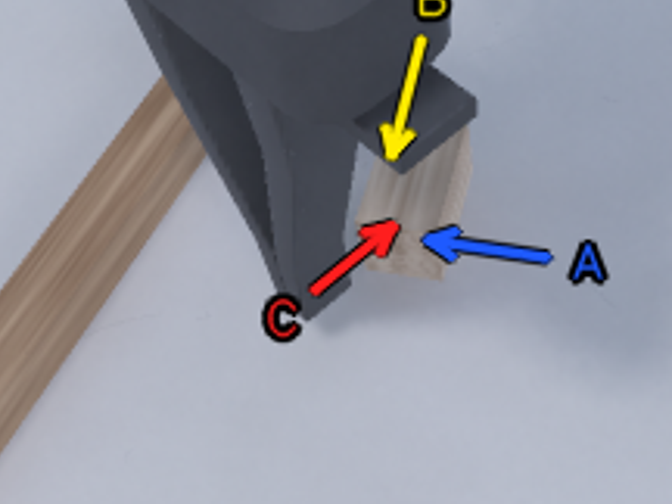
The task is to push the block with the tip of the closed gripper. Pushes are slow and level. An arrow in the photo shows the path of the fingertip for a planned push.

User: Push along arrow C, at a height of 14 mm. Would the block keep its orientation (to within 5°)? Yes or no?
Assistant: Yes
